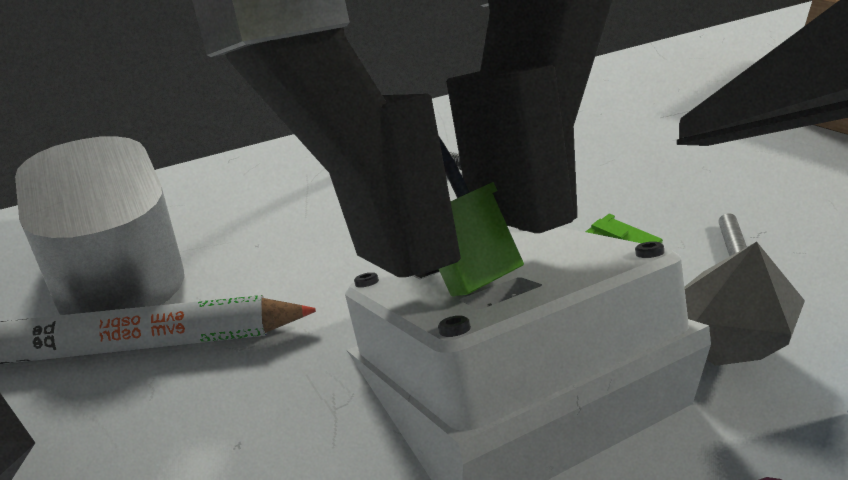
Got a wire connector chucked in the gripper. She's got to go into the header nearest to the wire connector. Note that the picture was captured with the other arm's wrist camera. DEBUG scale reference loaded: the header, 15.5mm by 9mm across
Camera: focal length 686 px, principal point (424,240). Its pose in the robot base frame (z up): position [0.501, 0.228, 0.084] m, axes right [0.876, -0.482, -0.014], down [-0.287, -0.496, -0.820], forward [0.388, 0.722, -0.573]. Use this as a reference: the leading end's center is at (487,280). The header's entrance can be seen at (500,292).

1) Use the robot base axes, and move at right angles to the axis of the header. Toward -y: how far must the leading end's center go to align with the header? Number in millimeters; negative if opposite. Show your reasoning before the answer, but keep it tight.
Move to the right ≈ 2.1 mm, along [0.88, -0.44, 0.19]
Move away from the viewer ≈ -2.7 mm, along [0.48, 0.81, -0.34]
y: 2.1 × -0.44 + -2.7 × 0.81 = -3.1 mm
Final answer: 3.1
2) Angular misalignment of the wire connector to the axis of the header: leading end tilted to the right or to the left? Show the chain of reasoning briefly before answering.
Leading end at (487,280)
10 mm back along its center line: (467,237)
If it were straight, that would be at (479,235)
The difference has a component of 11.4 px to the left
At about 4.88 px/mm, that's 11.4 / 4.88 = 2.3 mm
Its back end leans asin(2.3 / 10) = 13° that way, so its leading end points to the right
Final answer: Right
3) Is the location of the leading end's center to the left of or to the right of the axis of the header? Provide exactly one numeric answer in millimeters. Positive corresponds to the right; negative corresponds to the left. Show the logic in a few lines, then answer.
Leading end at (487,280), header at (500,292)
Gap along the axis ≈ 2.0 mm
Pushed straight in, it lands at (489,289)
Its miss has a component of 10.5 px to the left
Scale that way ≈ 4.87 px/mm
Offset = 10.5 / 4.87 = 2.2 mm
Final answer: -2.2
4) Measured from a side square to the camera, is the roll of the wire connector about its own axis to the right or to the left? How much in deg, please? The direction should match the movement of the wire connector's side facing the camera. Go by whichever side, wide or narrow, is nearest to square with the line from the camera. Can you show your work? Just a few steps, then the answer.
Across its leading end, its midline runs from (458,296) to (516,266)
Square to the camera, that would run from (454,295) to (521,266)
So it's rolled about 25° to the right
Final answer: Right, 25°
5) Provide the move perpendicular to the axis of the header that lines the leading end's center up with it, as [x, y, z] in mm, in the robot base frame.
[0.6, -3.1, 1.3]
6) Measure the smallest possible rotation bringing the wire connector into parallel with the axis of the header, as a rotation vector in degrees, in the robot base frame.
[16, 6, -3]
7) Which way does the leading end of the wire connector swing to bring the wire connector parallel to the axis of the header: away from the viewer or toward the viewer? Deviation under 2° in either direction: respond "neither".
Away
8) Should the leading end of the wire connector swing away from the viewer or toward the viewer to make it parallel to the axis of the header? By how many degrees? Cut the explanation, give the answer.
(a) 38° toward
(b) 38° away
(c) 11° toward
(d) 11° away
d
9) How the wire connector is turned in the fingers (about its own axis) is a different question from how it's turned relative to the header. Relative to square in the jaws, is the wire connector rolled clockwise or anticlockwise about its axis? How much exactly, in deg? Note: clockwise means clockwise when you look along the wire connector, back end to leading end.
Clockwise, 1°
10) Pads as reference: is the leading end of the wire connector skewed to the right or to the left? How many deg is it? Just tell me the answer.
Right, 7°
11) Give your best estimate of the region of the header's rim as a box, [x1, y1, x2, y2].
[457, 276, 544, 309]
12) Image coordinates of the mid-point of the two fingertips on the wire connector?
(465,235)
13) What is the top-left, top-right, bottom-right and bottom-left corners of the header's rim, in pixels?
(457,299), (519,276), (544,284), (479,309)
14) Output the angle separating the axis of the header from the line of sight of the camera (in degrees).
70°
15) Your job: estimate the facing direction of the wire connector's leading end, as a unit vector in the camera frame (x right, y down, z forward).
[0.41, 0.91, 0.03]
